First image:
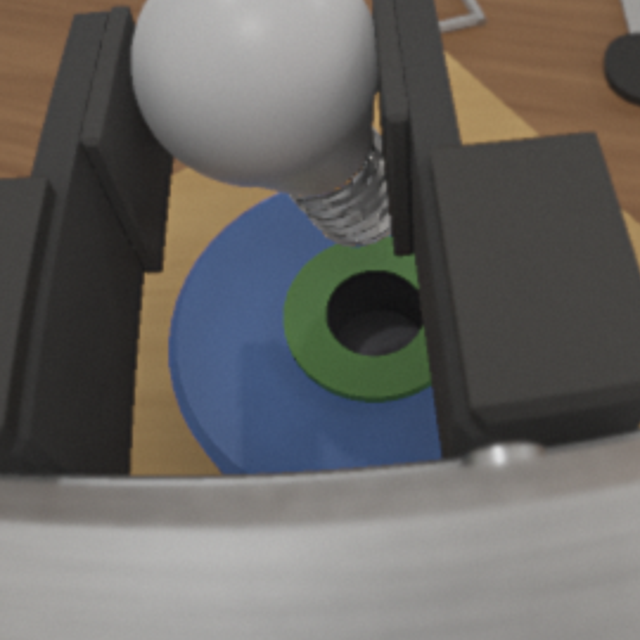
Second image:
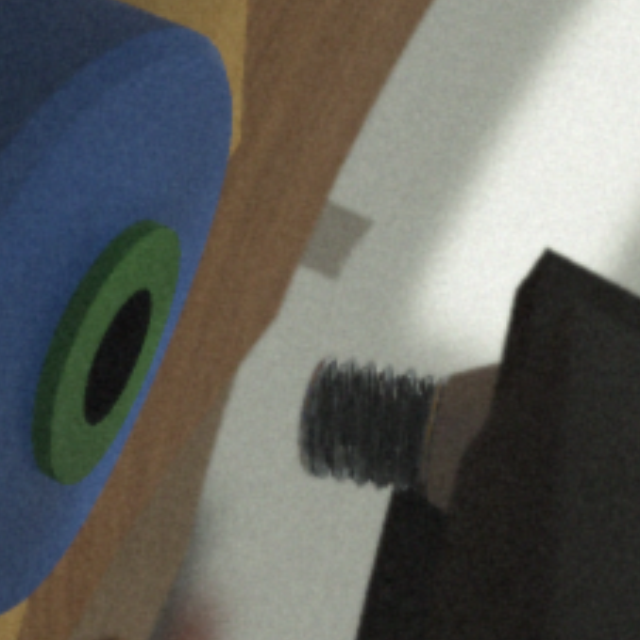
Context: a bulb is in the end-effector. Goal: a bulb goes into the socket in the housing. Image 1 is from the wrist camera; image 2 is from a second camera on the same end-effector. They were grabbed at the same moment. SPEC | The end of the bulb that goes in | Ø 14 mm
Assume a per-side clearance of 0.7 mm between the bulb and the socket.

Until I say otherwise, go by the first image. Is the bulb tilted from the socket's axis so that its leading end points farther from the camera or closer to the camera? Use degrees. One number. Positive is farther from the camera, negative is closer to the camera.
1
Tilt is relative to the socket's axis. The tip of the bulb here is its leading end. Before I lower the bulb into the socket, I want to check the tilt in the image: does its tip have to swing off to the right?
No
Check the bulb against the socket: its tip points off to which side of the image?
Right
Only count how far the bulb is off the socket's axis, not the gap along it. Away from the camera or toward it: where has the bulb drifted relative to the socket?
Away from it
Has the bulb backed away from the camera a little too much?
Yes
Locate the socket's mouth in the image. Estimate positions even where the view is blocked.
[375, 311]
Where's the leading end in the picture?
[365, 204]
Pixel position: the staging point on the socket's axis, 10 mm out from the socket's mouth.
[371, 279]
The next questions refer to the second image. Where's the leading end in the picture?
[317, 414]
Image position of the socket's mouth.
[118, 357]
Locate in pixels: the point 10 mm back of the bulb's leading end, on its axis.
[404, 430]
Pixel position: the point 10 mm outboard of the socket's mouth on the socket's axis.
[198, 393]
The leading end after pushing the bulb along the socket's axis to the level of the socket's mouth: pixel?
[136, 333]
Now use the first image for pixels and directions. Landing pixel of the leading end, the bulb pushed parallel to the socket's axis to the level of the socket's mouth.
[374, 288]
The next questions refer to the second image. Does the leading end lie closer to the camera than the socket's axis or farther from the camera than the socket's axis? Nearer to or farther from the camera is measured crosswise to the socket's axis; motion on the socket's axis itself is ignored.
farther
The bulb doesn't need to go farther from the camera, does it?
No, it doesn't.
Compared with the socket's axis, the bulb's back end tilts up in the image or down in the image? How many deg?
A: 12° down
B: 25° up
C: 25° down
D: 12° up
D
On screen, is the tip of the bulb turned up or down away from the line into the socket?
down
